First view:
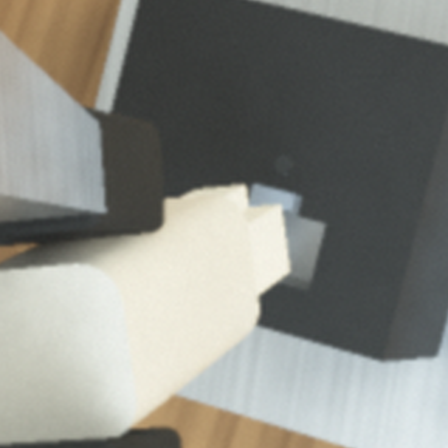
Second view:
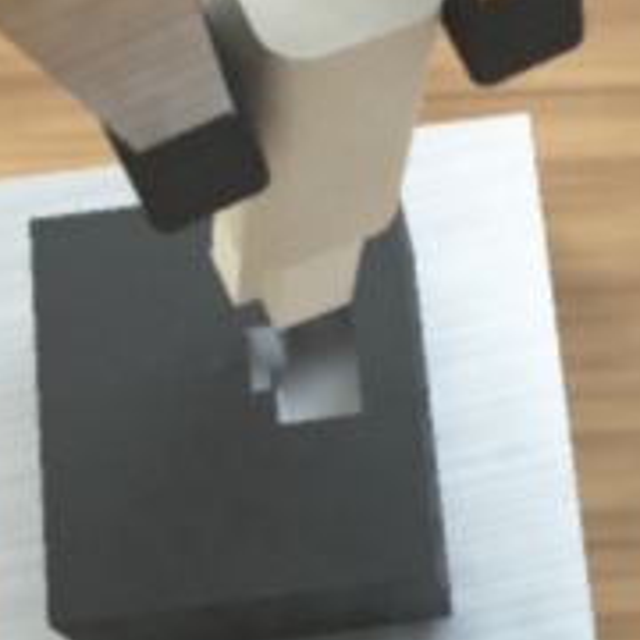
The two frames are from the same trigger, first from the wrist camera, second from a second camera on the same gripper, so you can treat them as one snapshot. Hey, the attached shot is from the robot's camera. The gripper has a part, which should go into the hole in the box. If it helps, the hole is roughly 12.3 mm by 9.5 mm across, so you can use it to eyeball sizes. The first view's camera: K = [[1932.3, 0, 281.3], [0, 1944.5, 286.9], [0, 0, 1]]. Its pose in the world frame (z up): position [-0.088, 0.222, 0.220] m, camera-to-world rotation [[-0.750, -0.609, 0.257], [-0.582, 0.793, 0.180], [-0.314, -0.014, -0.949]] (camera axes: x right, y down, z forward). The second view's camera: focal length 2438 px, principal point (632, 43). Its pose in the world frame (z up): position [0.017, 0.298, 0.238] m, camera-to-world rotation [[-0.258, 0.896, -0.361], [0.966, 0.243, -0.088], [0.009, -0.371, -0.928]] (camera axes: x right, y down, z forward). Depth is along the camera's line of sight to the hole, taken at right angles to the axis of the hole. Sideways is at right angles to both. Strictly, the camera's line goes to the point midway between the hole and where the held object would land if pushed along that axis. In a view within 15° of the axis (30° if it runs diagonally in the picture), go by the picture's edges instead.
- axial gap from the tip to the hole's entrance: 19.2 mm
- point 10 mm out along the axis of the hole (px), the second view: (302, 321)
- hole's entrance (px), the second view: (314, 351)
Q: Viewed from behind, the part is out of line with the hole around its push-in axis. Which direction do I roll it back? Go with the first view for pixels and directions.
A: Clockwise
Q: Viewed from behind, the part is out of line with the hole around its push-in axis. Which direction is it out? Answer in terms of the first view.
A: Counterclockwise
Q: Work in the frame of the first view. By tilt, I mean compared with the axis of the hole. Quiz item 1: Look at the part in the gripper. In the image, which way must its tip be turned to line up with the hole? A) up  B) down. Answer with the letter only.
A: B
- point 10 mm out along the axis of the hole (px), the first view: (233, 239)
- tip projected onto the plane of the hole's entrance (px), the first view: (289, 249)
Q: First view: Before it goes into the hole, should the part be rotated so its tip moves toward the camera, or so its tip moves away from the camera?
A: It should be rotated so its tip moves toward the camera.
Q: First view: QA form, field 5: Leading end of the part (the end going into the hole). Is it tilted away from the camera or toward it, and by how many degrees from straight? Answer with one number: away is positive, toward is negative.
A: 5°
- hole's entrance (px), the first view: (264, 242)
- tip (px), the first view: (229, 242)
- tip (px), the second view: (285, 258)
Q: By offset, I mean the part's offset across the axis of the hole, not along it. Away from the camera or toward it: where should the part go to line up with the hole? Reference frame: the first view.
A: Away from it
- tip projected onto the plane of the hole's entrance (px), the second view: (311, 319)
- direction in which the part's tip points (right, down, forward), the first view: [0.25, -0.19, 0.95]
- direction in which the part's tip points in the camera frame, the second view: [-0.18, 0.48, 0.86]
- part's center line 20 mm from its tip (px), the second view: (299, 151)
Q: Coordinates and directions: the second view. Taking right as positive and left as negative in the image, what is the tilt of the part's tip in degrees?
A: -12°
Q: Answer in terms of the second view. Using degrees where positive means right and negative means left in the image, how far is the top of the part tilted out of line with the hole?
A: 12°
